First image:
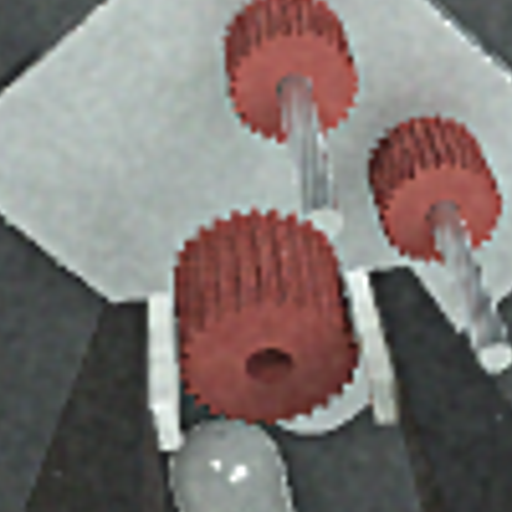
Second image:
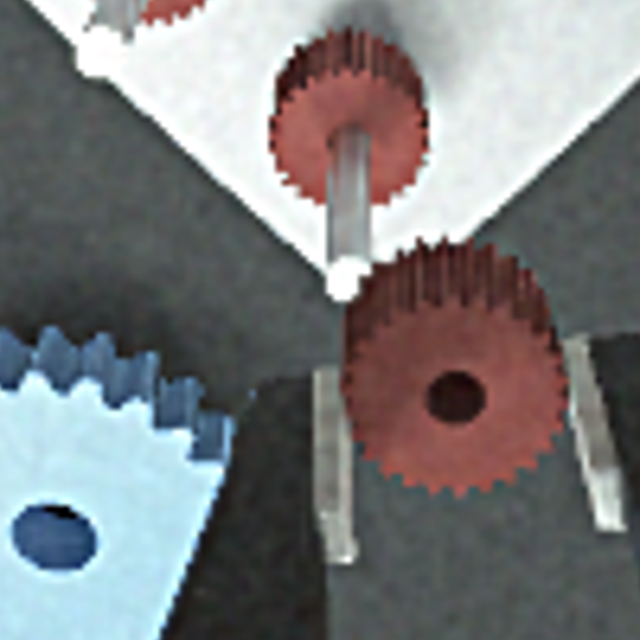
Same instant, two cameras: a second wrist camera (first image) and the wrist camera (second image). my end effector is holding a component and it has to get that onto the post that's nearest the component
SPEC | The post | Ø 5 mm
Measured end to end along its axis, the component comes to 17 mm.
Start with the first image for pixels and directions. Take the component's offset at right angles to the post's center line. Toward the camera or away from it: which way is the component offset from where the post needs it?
Toward
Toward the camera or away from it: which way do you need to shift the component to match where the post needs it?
Away
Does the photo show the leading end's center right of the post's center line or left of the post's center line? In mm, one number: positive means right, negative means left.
-9.1
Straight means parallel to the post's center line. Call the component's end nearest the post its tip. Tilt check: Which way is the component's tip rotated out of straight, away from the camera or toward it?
The tip is rotated 5° toward the camera.
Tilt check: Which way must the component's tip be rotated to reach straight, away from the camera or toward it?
The tip must be rotated 5° away from the camera.
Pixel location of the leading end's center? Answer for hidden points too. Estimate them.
(256, 271)
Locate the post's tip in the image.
(323, 224)
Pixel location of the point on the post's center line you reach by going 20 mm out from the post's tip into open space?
(342, 311)
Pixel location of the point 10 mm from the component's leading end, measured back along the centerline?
(263, 323)
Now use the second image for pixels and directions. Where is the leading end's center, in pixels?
(447, 328)
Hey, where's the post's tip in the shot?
(349, 280)
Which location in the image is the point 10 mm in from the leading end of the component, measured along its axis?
(452, 367)
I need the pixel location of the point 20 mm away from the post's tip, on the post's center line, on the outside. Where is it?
(350, 369)
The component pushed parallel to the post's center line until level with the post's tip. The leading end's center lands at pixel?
(441, 281)
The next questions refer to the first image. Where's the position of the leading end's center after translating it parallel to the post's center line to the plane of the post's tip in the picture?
(250, 225)
